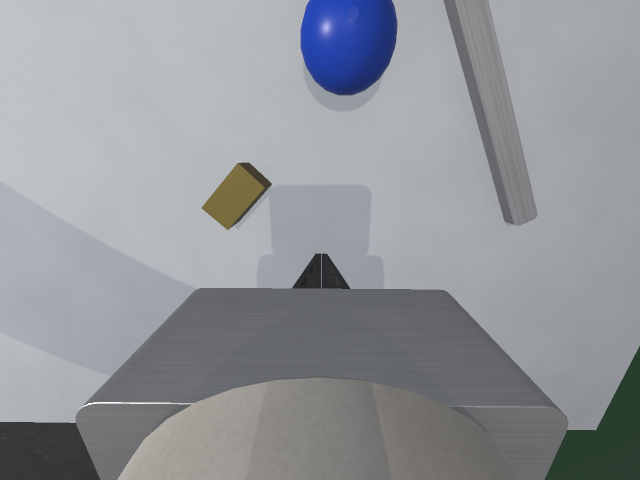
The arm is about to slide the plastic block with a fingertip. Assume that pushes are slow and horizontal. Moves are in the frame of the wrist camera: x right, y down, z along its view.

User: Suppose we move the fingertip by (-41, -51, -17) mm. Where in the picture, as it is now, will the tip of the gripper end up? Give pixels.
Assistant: (256, 179)

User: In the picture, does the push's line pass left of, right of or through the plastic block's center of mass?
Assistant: Right of it

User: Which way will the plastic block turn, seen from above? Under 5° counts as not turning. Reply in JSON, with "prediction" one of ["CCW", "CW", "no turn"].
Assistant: {"prediction": "CCW"}
